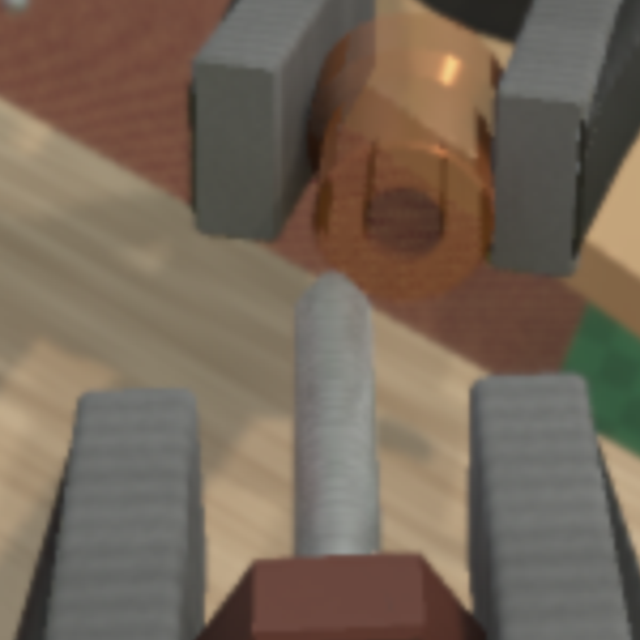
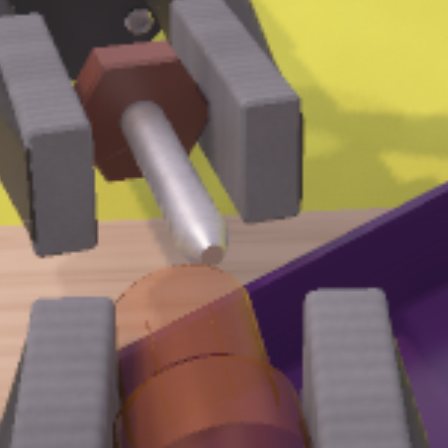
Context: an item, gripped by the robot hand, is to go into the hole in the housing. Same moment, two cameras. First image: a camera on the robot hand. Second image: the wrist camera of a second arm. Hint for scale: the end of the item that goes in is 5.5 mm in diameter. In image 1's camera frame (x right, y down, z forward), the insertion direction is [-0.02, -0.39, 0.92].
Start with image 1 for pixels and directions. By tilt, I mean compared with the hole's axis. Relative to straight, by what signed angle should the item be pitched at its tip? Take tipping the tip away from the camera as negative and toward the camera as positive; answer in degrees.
-9°
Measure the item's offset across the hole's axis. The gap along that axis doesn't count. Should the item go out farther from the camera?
No
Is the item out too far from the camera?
Yes
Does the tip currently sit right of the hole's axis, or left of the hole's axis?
Left
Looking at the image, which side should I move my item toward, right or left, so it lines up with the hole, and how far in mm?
Right, 5 mm
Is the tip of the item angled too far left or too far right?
Too far left
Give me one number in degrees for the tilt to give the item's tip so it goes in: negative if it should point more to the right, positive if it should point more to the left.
-5°
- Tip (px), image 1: (331, 284)
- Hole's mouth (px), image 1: (403, 225)
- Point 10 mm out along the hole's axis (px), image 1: (398, 291)
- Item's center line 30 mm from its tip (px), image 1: (338, 604)
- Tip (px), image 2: (212, 255)
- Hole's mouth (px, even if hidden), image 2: (179, 318)
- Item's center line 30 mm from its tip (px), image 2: (148, 132)
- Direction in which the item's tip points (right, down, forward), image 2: [0.34, 0.36, -0.87]
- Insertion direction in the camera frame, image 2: [0.26, 0.51, -0.82]
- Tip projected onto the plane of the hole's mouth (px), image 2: (229, 313)
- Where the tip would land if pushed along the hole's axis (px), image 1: (339, 226)
